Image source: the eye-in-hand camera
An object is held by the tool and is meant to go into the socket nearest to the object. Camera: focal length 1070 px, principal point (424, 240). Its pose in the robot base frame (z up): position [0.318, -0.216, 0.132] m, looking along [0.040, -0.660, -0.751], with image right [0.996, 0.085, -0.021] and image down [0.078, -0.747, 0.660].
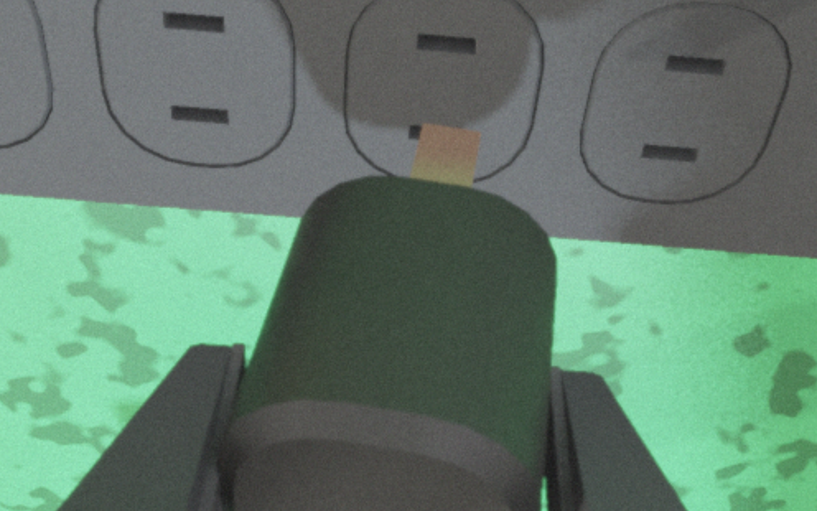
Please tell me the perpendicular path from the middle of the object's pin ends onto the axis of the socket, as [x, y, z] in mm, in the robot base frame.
[-0.9, 3.4, 0.0]
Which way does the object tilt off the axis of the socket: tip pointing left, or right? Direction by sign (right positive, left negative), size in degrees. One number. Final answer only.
7
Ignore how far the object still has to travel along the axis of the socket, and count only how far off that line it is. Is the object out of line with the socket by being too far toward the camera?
No
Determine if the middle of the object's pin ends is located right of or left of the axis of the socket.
Right
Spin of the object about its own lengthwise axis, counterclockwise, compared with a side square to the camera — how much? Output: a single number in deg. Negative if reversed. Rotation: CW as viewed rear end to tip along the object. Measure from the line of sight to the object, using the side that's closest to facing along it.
4
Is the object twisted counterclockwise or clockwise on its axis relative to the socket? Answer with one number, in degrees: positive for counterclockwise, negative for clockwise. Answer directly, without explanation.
0
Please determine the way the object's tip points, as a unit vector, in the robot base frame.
[0.12, 0.00, -0.99]
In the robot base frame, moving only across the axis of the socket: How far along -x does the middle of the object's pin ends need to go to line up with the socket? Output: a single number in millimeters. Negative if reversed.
1
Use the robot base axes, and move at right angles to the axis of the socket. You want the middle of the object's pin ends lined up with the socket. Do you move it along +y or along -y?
+y
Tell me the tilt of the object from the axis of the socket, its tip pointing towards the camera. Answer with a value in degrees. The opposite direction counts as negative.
-1
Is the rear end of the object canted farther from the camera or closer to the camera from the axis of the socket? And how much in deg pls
Closer, 1 degree
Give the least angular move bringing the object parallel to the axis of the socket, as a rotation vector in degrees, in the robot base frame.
[0, 7, 0]
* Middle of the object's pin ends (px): (446, 177)
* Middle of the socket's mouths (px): (441, 90)
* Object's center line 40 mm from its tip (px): (386, 463)
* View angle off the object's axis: 38 degrees
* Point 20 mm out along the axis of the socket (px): (439, 197)
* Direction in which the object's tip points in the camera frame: [0.14, -0.65, 0.75]
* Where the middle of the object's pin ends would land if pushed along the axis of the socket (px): (446, 114)
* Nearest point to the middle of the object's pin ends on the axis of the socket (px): (440, 152)
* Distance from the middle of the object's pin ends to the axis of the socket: 4 mm
